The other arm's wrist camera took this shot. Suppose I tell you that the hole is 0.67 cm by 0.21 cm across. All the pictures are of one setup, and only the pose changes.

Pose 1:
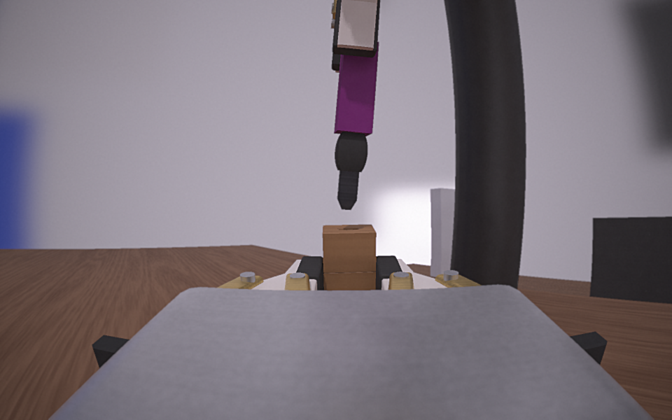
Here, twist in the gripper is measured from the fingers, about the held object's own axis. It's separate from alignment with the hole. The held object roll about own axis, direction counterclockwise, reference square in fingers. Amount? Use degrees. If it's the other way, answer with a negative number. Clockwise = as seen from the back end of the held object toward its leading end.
5
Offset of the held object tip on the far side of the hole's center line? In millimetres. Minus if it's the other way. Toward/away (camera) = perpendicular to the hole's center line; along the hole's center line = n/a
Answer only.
-5.8
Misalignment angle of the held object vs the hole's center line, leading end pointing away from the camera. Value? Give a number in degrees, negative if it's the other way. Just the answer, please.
-4
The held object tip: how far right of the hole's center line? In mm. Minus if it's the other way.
-0.7

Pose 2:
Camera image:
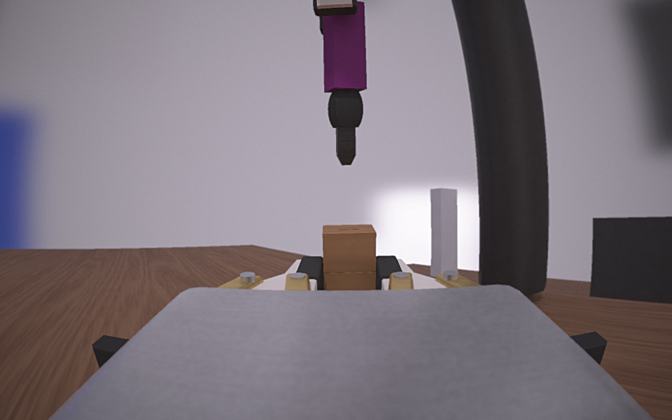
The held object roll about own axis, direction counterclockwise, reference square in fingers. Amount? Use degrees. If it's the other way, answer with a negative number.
22
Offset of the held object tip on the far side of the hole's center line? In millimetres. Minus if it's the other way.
-1.8
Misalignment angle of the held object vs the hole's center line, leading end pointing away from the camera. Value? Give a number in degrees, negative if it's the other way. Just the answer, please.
1
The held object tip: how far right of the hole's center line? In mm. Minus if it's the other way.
-0.5

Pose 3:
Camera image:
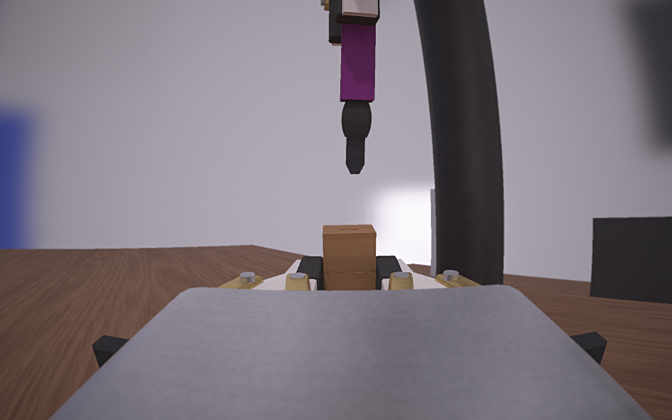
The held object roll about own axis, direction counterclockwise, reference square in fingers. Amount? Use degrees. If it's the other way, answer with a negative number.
-7
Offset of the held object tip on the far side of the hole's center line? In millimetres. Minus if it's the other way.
1.0
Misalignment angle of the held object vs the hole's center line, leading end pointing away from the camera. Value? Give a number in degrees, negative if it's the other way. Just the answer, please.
2
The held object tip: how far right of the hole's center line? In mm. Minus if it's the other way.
2.4

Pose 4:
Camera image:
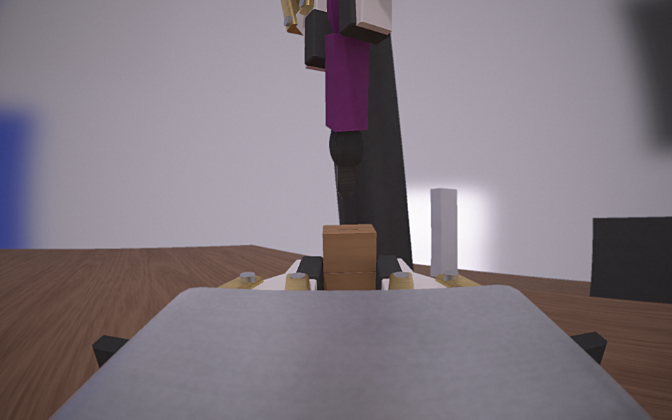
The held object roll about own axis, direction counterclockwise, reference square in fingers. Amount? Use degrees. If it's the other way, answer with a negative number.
-16
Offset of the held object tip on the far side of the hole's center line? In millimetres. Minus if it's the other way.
3.9
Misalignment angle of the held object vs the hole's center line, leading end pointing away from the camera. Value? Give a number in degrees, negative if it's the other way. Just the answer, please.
14
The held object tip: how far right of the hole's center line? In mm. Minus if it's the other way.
-0.8
